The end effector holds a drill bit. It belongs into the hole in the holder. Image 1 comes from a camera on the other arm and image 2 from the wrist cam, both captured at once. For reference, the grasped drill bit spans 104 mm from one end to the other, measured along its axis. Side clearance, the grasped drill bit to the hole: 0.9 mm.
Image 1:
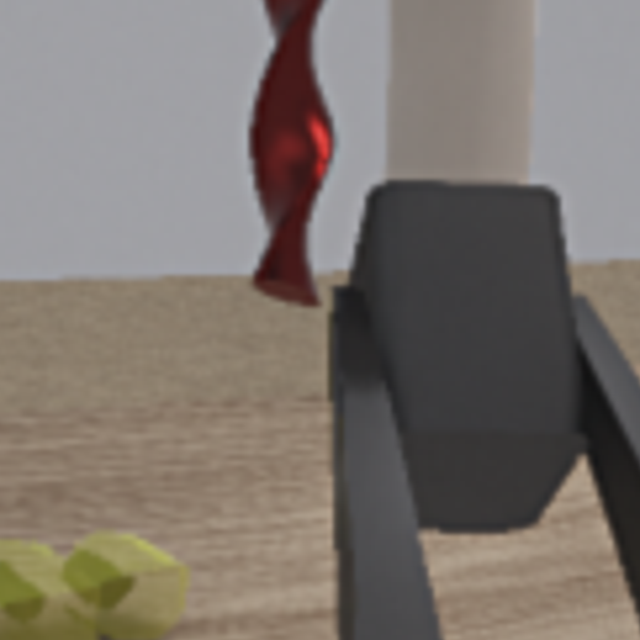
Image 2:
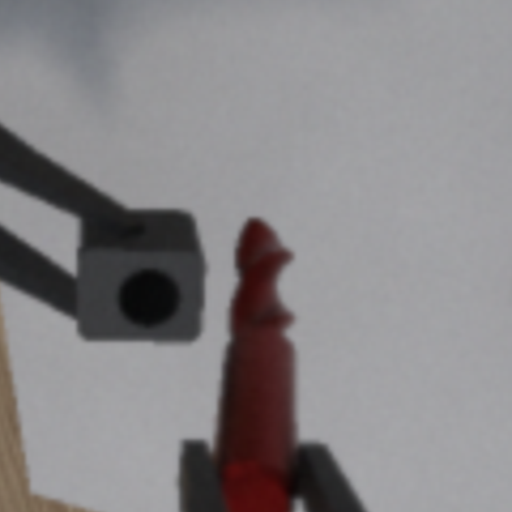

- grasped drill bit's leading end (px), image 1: (286, 293)
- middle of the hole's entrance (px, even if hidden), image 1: (447, 257)
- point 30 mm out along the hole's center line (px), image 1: (430, 64)
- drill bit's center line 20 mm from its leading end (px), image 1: (291, 163)
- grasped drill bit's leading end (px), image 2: (265, 240)
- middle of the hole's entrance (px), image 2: (149, 298)
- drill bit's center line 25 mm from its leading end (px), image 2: (263, 284)
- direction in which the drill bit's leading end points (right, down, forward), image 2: [0.17, -0.45, 0.88]
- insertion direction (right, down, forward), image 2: [0.03, -0.43, 0.90]
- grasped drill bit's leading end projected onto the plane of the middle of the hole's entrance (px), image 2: (260, 228)
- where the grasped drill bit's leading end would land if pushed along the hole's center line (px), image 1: (287, 346)
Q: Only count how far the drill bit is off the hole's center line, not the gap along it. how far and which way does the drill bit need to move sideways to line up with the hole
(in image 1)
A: 20.9 mm right
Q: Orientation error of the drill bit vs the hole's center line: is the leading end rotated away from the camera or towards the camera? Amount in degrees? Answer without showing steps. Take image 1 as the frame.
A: away, 8.2°
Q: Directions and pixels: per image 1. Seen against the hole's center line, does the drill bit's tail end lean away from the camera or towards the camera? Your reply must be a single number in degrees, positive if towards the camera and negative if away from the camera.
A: 8.2
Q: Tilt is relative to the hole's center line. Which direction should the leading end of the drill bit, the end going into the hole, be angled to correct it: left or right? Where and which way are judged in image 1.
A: right
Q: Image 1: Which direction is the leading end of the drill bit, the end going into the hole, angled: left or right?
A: left
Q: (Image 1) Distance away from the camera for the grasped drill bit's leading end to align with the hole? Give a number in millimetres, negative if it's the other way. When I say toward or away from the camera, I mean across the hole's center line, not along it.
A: -21.5
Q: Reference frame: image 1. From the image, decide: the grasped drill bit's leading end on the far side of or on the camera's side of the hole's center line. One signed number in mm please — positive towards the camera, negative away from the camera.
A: -21.5
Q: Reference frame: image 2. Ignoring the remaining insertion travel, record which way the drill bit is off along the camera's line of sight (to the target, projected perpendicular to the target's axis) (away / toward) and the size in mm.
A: Toward, 9.9 mm
